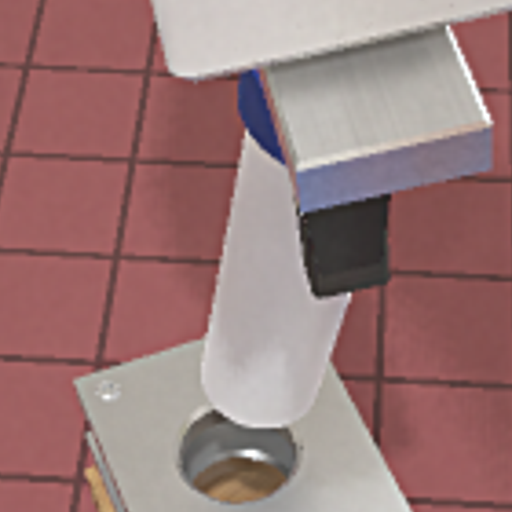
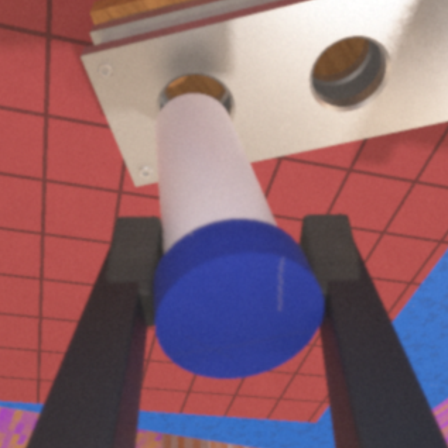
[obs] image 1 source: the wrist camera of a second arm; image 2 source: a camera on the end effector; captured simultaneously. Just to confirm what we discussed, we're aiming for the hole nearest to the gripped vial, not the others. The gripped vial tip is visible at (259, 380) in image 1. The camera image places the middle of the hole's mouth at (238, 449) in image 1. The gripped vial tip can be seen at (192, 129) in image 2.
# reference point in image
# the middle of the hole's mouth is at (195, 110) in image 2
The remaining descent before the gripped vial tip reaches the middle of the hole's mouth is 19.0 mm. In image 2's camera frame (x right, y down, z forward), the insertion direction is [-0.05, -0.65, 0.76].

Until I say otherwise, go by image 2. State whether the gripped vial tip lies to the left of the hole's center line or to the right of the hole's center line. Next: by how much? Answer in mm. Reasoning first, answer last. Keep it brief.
Leading end at (192, 129), hole at (195, 110)
Gap along the axis ≈ 19.0 mm
Pushed straight in, it lands at (192, 97)
Its miss has a component of 3.4 px to the left
Scale that way ≈ 3.23 px/mm
Offset = 3.4 / 3.23 = 1.1 mm
Answer: 1.1 mm left

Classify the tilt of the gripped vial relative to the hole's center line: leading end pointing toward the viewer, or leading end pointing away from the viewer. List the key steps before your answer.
Leading end at (192, 129)
50 mm back along its center line: (217, 229)
If it were straight, that would be at (196, 259)
The difference has a component of 26.9 px toward the viewer
At about 3.64 px/mm, that's 26.9 / 3.64 = 7.4 mm
Its back end leans asin(7.4 / 50) = 9° that way, so its leading end points away from the viewer
Answer: away

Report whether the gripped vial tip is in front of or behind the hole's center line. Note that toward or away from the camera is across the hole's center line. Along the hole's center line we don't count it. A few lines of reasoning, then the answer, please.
Image 2: leading end at (192, 129), hole at (195, 110)
Image 1: leading end at (259, 380), hole at (238, 449)
Let g be the gap along the axis, d the offset away from image 2's camera, and s the offset to the right in image 2
s ≈ -1.0 mm
In image 2 it looks 5.2 mm out along the axis: 0.48 g + 0.88 d + 0.01 s = 5.2
In image 1 it looks 12.0 mm out along the axis: 0.57 g - 0.1 d - 0.82 s = 12.0
Solving: g = 18.8 mm, d = -4.4 mm
Answer: in front

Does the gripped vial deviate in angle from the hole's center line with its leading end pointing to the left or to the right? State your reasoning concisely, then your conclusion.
Leading end at (192, 129)
50 mm back along its center line: (217, 229)
If it were straight, that would be at (196, 259)
The difference has a component of 22.1 px to the right
At about 5.1 px/mm, that's 22.1 / 5.1 = 4.3 mm
Its back end leans asin(4.3 / 50) = 5° that way, so its leading end points to the left
Answer: left
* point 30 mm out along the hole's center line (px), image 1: (233, 349)
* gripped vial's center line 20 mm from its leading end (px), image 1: (276, 313)
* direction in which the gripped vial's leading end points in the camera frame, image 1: [-0.17, 0.42, 0.89]
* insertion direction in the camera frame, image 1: [-0.01, 0.48, 0.88]
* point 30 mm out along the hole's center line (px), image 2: (197, 165)
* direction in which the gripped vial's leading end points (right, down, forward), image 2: [-0.14, -0.52, 0.84]
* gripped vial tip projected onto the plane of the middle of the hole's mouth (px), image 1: (260, 441)
